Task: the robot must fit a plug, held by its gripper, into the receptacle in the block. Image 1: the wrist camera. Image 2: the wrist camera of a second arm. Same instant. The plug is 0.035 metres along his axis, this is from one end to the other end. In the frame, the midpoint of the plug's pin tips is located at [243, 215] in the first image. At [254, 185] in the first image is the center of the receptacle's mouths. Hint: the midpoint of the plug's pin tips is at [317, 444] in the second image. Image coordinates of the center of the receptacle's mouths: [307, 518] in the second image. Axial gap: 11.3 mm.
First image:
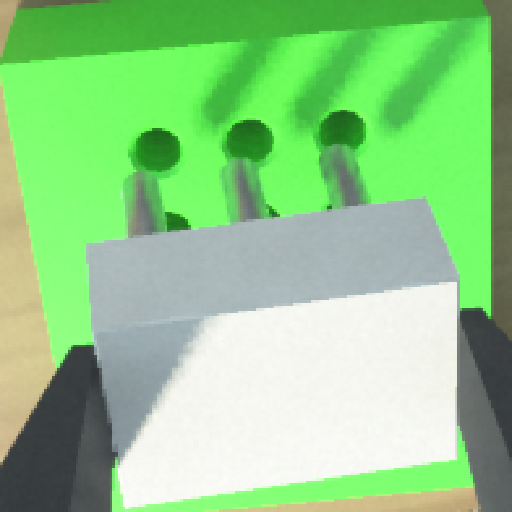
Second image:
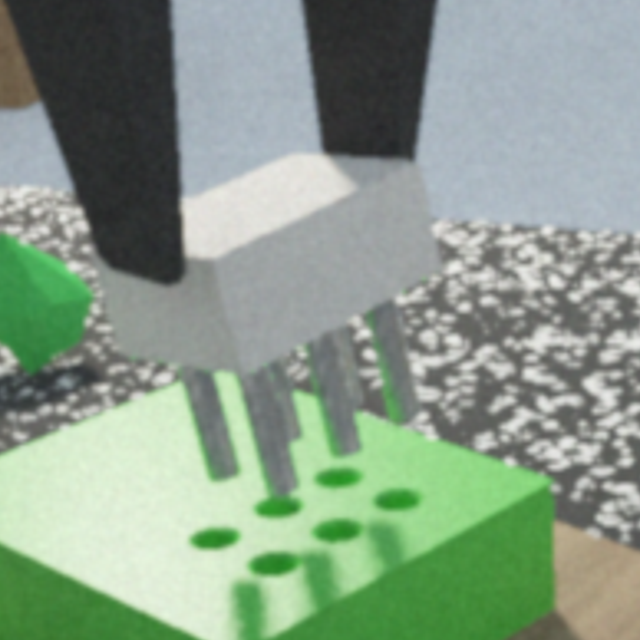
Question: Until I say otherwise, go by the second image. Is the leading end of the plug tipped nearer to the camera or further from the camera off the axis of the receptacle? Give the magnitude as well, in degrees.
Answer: 2° nearer
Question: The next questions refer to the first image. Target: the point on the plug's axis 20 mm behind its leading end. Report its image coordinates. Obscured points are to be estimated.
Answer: [265, 312]
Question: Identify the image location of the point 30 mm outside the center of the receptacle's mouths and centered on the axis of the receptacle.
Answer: [264, 298]
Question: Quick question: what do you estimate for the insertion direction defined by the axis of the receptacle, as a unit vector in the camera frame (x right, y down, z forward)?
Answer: [-0.03, -0.51, 0.86]
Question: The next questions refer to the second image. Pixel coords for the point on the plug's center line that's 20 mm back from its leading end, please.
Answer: [283, 310]
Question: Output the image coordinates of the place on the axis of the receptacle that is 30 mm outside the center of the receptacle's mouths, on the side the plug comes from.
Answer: [290, 319]
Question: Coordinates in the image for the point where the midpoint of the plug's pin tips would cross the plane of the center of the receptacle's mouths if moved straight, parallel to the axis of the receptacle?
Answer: [323, 517]
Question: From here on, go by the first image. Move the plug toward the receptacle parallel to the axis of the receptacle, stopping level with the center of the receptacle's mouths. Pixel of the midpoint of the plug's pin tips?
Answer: [240, 177]
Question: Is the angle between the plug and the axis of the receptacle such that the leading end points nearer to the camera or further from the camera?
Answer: Nearer
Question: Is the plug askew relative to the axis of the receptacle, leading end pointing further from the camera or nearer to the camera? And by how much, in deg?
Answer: 7° nearer
